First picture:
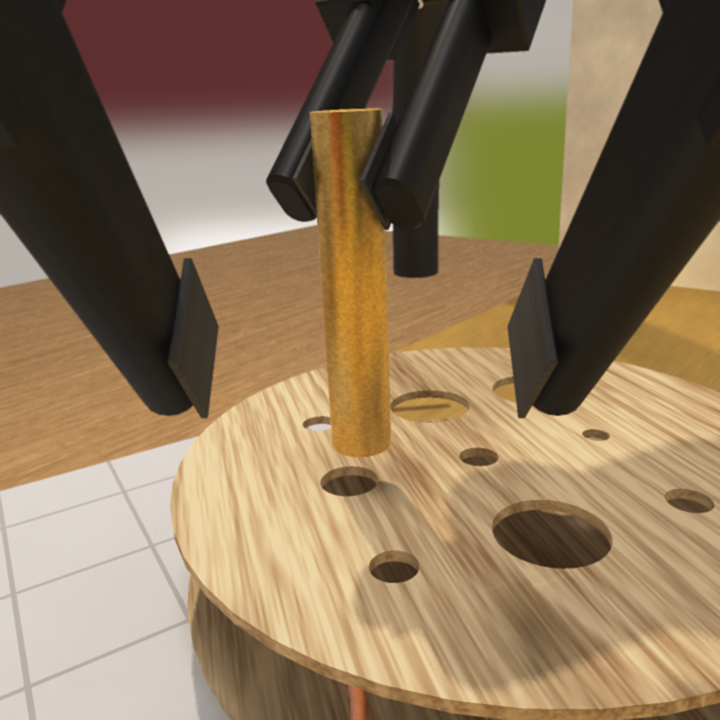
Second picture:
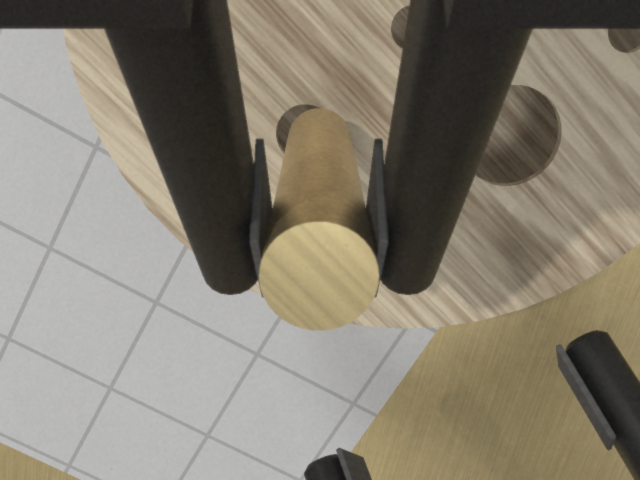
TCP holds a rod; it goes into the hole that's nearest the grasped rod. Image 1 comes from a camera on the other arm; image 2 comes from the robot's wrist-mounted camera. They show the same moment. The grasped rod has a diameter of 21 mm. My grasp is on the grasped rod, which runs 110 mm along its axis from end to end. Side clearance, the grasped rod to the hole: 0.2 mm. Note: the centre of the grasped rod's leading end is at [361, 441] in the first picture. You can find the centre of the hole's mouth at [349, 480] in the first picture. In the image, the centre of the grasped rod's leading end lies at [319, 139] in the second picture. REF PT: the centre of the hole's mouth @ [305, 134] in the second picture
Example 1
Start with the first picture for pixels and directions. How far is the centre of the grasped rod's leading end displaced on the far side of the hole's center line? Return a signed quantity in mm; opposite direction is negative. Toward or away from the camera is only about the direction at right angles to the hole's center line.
-2

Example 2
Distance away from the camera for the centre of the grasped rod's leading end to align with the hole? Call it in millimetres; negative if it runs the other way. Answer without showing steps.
2

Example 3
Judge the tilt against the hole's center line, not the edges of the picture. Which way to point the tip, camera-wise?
Toward the camera.

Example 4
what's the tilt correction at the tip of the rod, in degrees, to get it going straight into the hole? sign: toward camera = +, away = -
+3°
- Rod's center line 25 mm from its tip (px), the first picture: [358, 377]
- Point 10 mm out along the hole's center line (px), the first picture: [347, 456]
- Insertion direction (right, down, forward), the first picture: [0.04, 0.94, 0.34]
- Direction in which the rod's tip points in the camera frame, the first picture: [0.04, 0.92, 0.39]
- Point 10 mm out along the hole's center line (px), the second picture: [304, 139]
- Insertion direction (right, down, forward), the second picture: [0.03, -0.33, 0.94]
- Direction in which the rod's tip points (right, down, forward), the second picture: [0.00, -0.37, 0.93]
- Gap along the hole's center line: 17 mm
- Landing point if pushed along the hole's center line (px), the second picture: [320, 131]
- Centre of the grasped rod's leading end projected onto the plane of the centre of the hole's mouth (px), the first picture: [363, 482]
